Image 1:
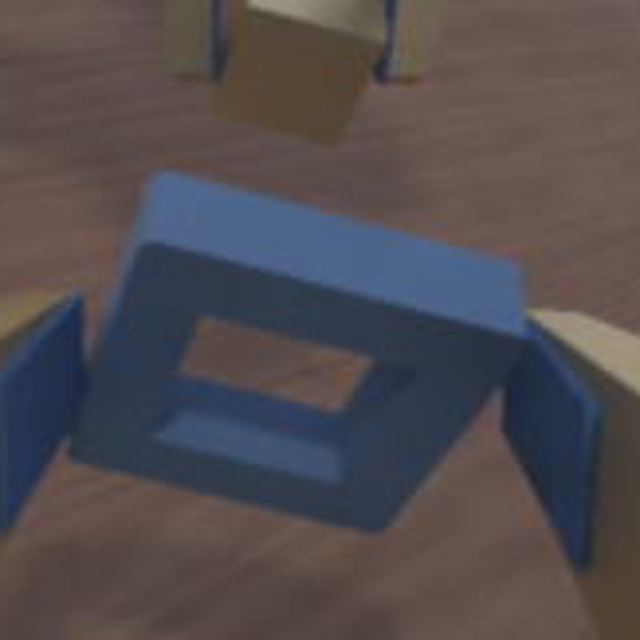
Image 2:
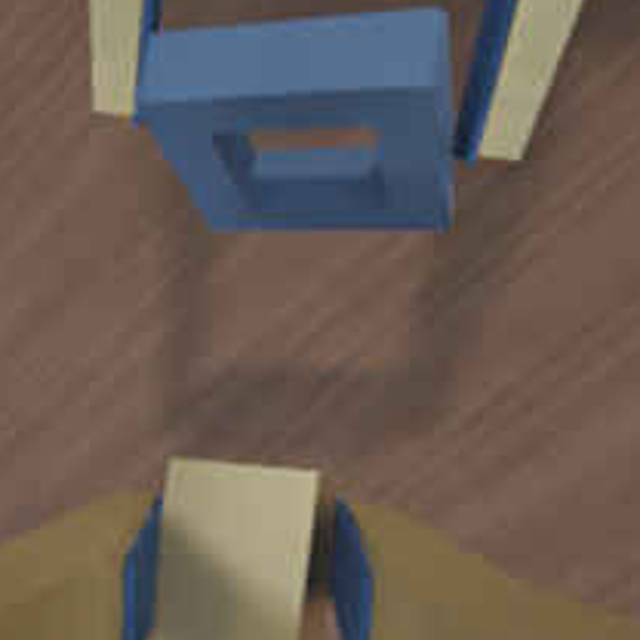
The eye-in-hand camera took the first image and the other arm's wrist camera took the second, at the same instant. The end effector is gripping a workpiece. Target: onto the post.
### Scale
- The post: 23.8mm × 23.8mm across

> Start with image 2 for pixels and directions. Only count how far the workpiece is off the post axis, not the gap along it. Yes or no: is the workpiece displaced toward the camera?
No
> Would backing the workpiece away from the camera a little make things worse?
Yes
